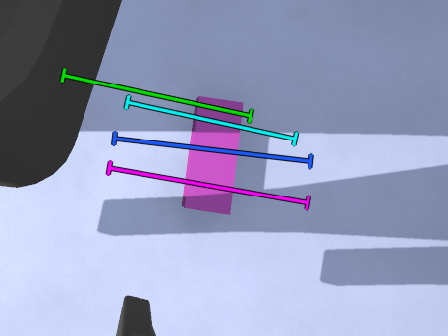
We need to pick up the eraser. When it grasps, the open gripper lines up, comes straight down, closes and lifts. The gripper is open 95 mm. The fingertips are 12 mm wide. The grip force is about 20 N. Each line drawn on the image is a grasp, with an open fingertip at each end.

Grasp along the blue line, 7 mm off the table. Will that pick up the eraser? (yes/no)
yes
